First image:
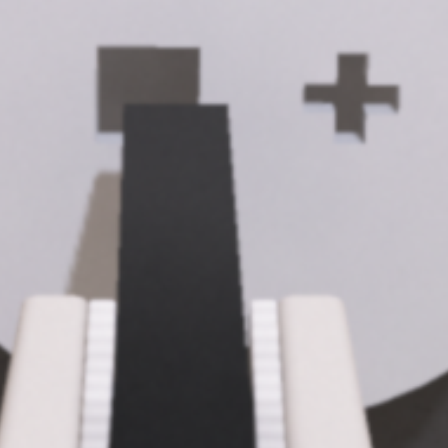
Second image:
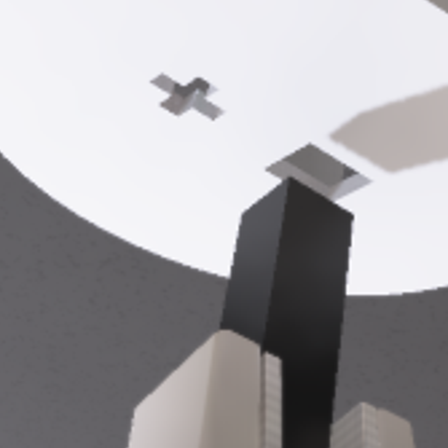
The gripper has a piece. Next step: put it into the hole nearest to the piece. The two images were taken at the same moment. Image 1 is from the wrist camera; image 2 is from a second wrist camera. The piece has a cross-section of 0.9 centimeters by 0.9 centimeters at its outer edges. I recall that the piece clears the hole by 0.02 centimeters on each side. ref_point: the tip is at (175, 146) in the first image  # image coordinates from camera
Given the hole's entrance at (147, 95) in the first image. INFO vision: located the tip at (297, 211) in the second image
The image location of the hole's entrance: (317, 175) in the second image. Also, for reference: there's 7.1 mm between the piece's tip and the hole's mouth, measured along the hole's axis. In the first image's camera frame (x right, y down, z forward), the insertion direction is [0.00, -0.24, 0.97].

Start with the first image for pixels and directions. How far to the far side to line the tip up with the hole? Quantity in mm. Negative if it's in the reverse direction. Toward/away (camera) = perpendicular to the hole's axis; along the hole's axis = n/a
-2.0
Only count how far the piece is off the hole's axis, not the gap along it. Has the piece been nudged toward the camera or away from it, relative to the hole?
Away from it
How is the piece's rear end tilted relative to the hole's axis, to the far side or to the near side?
far side
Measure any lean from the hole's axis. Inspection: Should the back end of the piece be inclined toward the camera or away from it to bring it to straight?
The back end should be inclined 11° toward the camera.
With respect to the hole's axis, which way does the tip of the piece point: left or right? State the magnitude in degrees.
left, 1°
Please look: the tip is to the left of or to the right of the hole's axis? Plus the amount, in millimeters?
right, 2.6 mm
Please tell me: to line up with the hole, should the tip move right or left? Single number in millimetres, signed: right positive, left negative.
-2.6
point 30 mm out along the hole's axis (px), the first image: (140, 235)
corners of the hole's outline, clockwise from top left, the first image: (96, 45), (200, 47), (198, 145), (95, 143)
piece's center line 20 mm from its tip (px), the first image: (178, 289)
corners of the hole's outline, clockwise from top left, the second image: (262, 169), (310, 142), (374, 181), (324, 205)
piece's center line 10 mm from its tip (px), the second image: (286, 284)
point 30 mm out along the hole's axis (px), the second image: (256, 417)
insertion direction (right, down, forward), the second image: [0.23, -0.79, 0.56]
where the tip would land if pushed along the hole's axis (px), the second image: (311, 159)
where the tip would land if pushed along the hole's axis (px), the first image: (175, 117)
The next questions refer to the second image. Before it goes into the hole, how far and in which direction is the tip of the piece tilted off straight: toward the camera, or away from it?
10° away from the camera
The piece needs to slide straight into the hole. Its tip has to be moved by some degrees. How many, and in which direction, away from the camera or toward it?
10 degrees, toward the camera.
